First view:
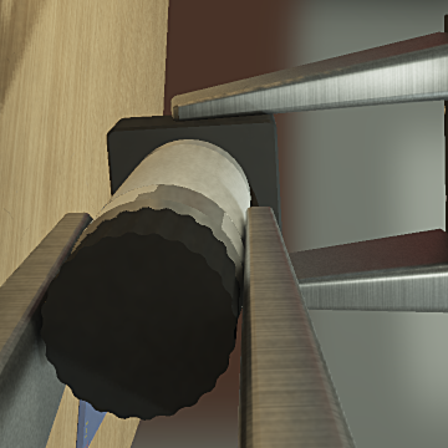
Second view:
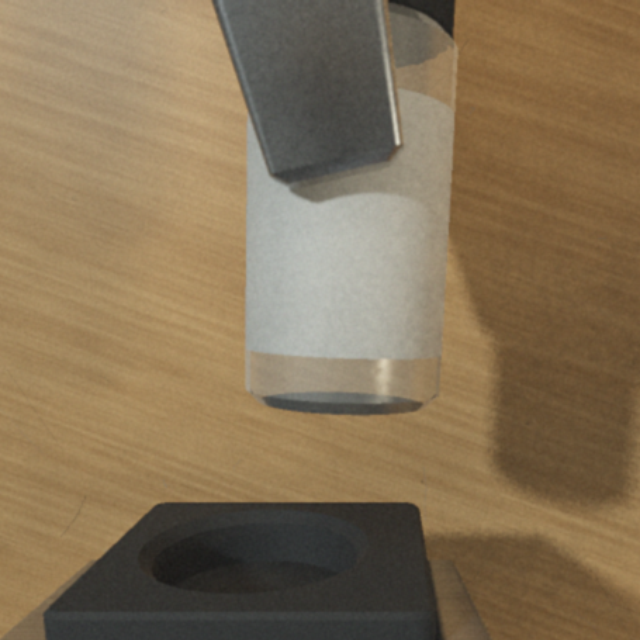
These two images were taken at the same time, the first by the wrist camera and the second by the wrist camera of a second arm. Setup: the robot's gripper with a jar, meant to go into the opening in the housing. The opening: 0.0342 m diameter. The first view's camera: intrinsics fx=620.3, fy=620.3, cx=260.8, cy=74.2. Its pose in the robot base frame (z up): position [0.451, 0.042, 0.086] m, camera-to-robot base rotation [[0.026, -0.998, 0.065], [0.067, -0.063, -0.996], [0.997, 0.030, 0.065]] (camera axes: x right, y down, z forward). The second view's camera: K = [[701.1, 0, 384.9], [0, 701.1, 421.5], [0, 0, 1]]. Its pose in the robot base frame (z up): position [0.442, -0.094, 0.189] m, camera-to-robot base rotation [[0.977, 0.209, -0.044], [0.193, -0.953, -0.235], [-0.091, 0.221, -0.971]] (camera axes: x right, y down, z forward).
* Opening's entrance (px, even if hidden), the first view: [195, 218]
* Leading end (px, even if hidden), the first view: [190, 197]
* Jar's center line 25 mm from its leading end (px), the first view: [177, 230]
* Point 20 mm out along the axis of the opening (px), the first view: [190, 245]
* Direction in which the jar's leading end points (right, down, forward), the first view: [0.00, -0.09, 1.00]
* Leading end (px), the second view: [342, 402]
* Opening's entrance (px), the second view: [256, 545]
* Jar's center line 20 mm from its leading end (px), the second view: [346, 275]
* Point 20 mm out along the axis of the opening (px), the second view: [252, 429]
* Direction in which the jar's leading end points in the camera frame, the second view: [-0.04, 0.99, 0.16]
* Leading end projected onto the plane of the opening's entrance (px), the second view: [344, 548]
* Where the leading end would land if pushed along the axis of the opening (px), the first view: [197, 169]
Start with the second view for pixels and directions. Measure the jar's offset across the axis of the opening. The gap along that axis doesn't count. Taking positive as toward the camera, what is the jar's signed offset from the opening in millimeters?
+3.3 mm
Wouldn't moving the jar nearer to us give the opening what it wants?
No
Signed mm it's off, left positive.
-14.7 mm
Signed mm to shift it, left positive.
14.7 mm
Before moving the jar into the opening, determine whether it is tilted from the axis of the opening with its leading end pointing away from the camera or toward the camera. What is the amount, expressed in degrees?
1° toward
